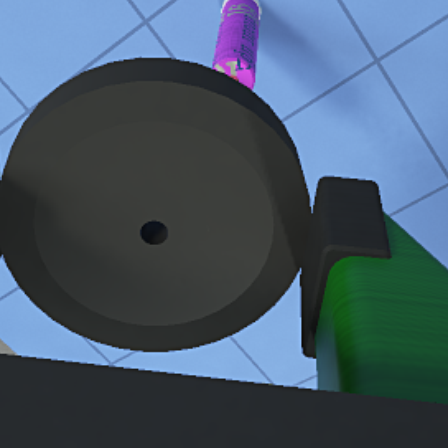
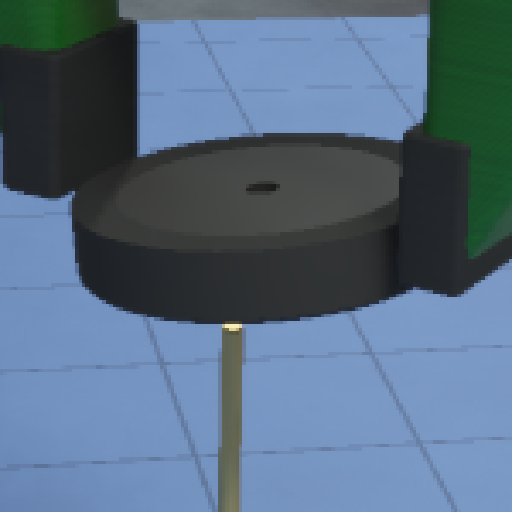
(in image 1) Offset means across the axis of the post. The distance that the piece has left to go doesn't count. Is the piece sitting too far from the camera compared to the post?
No
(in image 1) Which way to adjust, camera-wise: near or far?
Far.
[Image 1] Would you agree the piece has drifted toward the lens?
Yes
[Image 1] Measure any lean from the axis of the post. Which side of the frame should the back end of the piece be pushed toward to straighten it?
Left
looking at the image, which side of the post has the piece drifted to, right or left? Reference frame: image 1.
left
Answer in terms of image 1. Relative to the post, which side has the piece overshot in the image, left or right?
Left
